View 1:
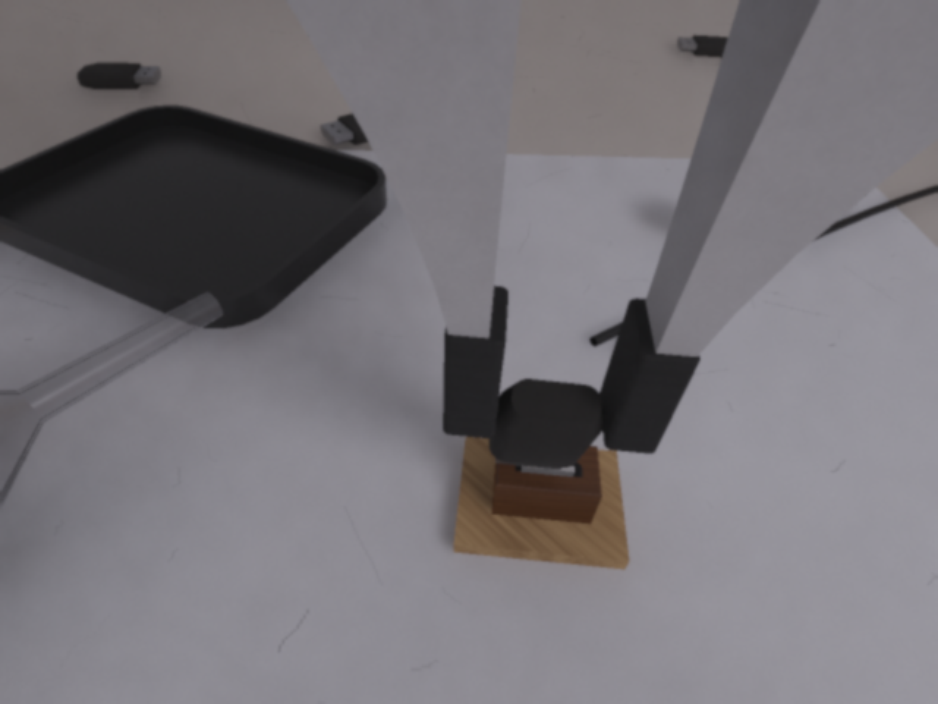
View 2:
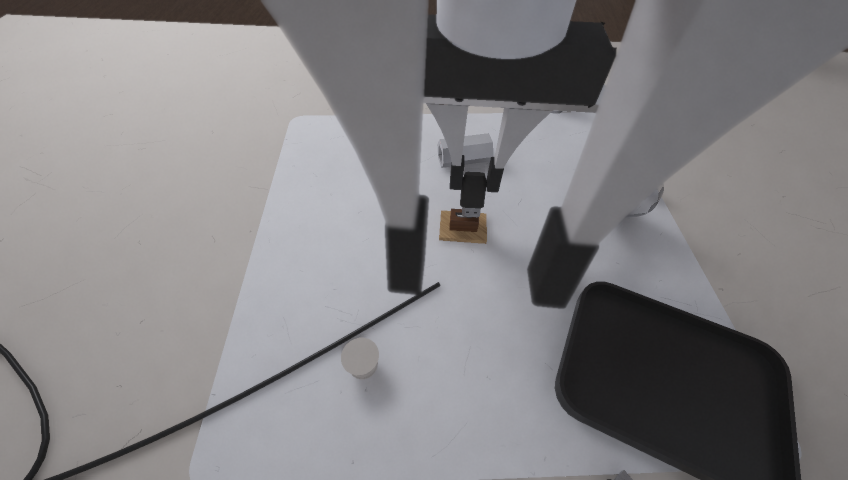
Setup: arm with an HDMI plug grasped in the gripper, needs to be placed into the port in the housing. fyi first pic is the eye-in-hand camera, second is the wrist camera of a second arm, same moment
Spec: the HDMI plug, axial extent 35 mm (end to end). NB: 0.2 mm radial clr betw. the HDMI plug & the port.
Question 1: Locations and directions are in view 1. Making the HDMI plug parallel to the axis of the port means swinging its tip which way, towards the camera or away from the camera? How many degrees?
19° towards

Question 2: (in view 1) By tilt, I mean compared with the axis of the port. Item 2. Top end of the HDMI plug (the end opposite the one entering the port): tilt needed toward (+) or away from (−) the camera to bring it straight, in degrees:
-19°

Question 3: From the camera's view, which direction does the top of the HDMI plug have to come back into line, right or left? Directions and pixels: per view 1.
Left

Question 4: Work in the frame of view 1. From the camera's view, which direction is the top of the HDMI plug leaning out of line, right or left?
Right

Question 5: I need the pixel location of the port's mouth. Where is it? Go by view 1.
(548, 464)

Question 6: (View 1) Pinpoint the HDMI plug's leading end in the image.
(528, 456)

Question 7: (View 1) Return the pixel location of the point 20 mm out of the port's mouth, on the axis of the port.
(563, 406)

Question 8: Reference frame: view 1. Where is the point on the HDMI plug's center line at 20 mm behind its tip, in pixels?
(542, 428)

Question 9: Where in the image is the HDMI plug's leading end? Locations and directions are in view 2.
(470, 215)

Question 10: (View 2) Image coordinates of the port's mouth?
(464, 215)

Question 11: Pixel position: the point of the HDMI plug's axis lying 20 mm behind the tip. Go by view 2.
(473, 192)

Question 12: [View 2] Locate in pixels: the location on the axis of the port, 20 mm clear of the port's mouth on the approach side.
(467, 197)

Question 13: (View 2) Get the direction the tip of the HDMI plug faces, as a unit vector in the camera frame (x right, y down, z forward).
[-0.01, 0.82, 0.57]

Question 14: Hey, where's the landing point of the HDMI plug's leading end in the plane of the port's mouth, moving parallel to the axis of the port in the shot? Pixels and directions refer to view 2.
(470, 216)

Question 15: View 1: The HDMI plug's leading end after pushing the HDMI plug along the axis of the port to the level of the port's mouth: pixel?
(527, 458)

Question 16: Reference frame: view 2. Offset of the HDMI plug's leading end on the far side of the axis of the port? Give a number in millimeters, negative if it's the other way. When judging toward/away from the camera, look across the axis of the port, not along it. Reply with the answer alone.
-0.5

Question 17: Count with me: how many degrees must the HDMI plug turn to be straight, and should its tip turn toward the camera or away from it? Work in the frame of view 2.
19 degrees, away from the camera.
